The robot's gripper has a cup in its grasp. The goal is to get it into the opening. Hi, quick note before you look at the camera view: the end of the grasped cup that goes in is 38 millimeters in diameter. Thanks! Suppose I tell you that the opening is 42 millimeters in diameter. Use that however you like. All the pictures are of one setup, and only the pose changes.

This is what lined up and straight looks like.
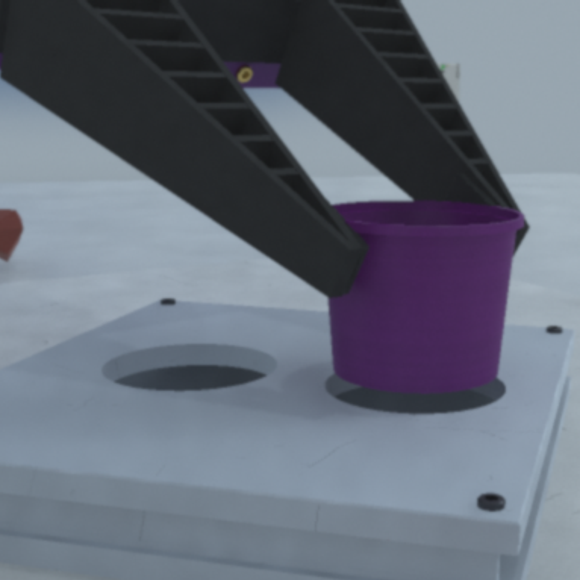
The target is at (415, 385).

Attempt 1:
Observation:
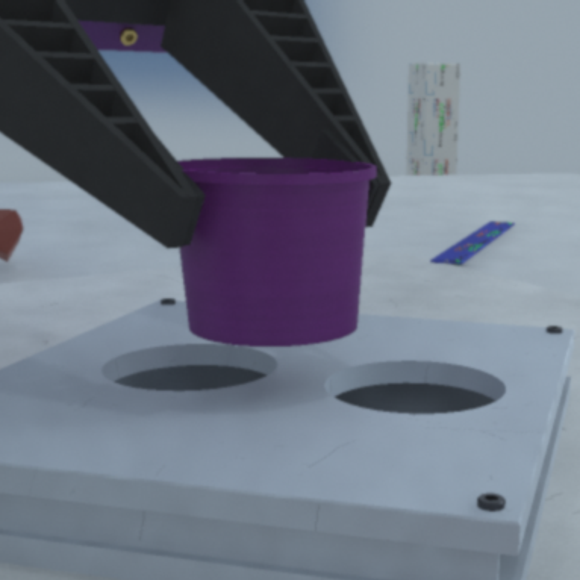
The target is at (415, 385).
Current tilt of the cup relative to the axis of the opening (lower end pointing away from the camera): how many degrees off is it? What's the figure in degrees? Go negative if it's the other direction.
0

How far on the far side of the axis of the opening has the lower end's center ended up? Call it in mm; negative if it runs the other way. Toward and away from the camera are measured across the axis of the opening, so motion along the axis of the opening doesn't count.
2.2

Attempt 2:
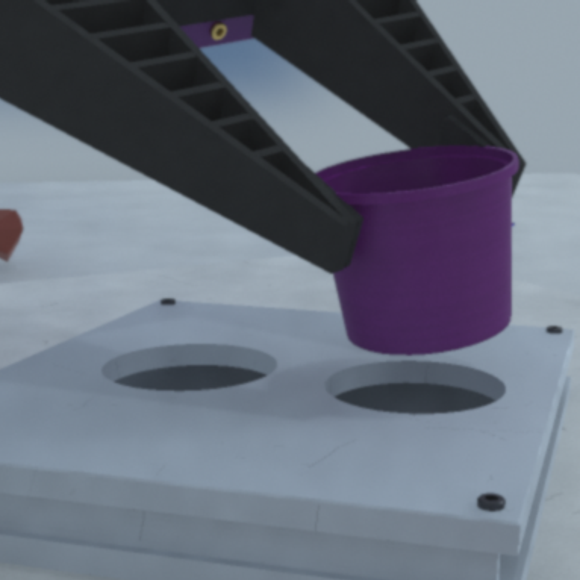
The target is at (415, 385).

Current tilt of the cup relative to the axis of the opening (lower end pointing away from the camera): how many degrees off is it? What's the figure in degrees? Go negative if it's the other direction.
7

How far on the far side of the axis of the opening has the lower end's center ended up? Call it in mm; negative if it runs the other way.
2.7

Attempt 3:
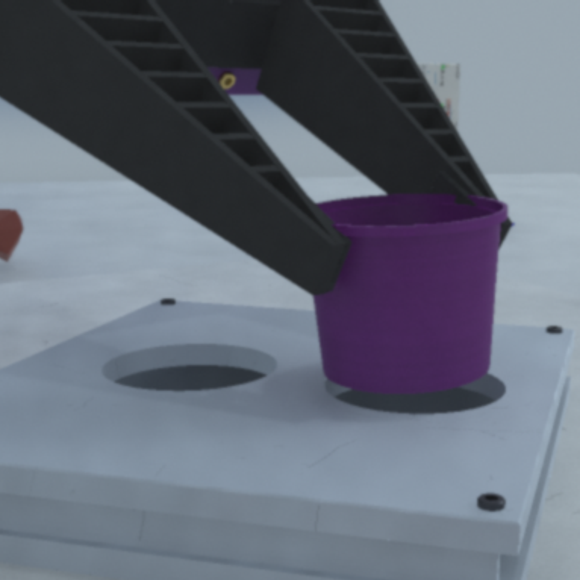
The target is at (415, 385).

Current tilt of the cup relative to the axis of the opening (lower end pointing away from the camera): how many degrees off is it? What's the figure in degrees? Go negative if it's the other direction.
2

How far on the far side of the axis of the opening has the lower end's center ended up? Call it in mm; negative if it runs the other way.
-2.2

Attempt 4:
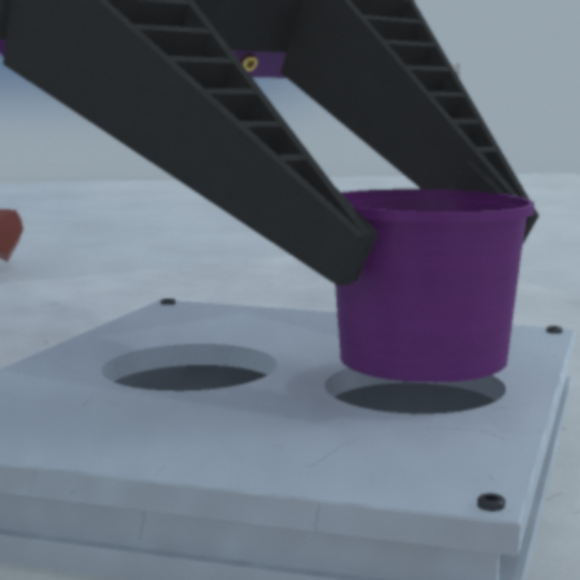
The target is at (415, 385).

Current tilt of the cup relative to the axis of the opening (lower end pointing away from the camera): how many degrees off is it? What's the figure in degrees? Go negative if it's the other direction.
0

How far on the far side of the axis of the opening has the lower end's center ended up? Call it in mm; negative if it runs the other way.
-1.8

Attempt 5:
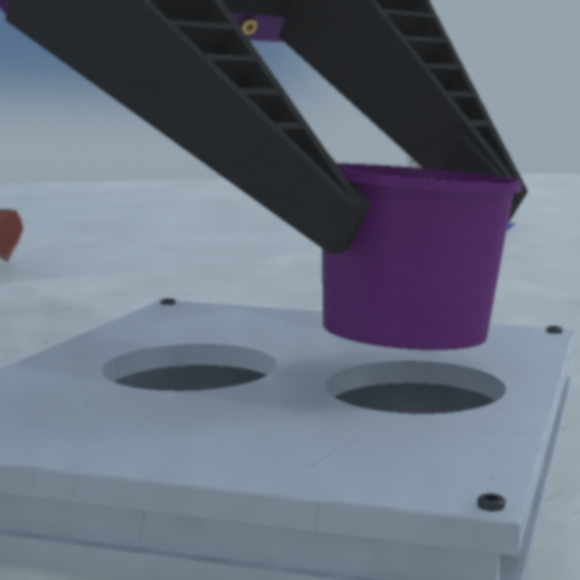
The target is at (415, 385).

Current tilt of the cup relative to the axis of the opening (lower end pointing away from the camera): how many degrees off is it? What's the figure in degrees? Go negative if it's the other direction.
-2

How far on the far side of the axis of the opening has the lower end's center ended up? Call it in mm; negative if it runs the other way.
3.0

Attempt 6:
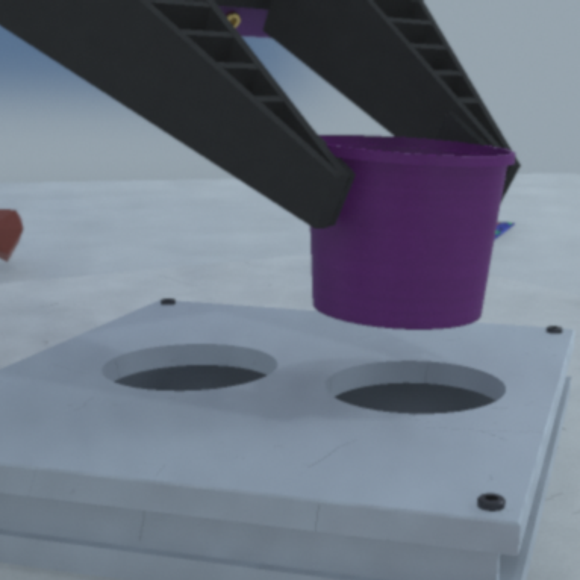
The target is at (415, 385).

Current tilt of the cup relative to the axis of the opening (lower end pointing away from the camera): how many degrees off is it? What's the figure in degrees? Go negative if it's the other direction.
1

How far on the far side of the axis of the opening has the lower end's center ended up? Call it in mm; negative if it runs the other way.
-1.1

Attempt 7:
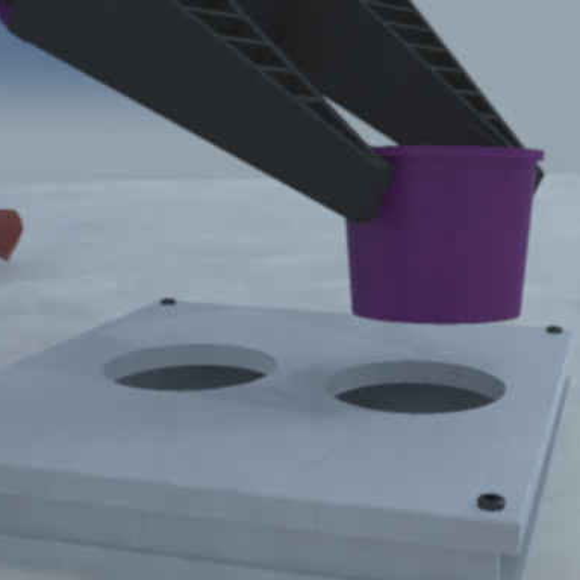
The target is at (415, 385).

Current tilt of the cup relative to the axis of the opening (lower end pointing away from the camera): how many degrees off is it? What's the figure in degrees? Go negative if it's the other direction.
-6

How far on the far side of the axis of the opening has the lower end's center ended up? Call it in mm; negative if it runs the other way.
-0.3
